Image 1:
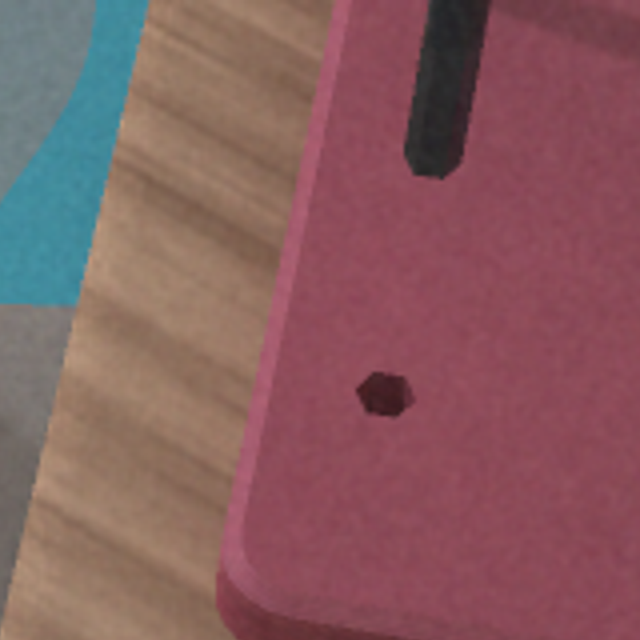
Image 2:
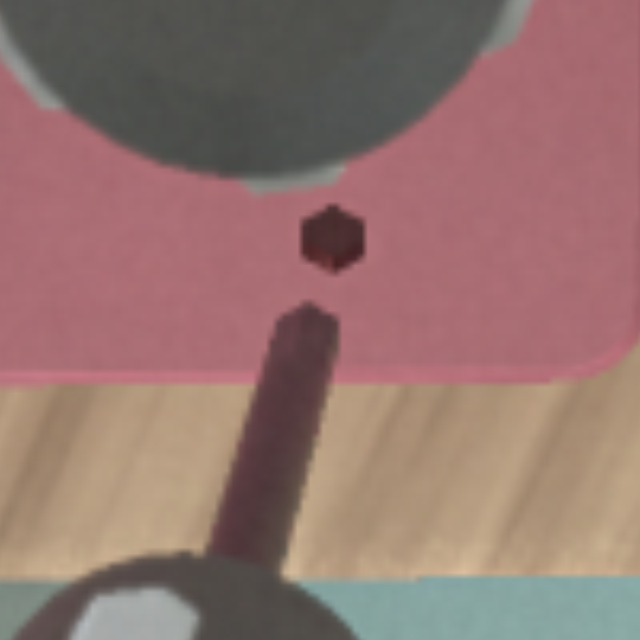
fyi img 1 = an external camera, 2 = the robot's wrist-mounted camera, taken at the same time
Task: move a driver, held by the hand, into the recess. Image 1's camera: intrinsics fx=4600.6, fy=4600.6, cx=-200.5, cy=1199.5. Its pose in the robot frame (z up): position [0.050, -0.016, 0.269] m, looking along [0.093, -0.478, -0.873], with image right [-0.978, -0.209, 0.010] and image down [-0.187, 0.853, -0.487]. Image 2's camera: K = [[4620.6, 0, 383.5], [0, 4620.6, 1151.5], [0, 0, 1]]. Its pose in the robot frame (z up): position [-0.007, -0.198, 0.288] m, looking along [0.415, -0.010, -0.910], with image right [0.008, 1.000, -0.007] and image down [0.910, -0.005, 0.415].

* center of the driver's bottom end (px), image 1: x=431, y=161
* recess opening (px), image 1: x=385, y=394
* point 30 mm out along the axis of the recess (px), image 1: x=449, y=55
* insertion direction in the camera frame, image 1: [-0.01, 0.49, 0.87]
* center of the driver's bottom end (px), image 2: x=308, y=334
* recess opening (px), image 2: x=332, y=239
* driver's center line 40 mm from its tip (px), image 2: x=236, y=587
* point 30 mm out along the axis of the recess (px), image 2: x=321, y=388
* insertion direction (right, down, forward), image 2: [0.01, -0.42, 0.91]
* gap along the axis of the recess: 20.3 mm
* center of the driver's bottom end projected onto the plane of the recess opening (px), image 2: x=316, y=237
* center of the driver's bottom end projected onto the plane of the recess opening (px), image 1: x=389, y=384
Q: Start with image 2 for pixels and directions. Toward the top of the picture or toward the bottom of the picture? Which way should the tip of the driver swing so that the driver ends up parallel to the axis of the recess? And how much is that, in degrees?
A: down, 1°
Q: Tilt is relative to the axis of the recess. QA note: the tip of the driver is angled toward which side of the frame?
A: Right
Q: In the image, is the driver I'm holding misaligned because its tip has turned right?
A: Yes
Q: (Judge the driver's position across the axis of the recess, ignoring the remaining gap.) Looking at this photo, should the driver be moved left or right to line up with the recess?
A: It should be moved right.
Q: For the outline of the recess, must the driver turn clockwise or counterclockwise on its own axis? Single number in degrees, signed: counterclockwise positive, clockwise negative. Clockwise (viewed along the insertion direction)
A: 0
